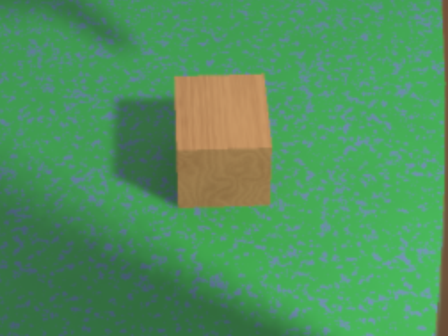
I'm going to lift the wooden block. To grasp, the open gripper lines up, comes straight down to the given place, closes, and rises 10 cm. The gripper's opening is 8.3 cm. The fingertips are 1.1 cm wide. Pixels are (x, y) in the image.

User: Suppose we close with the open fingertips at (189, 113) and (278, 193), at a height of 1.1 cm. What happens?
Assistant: It's held firmly, and lifts cleanly.
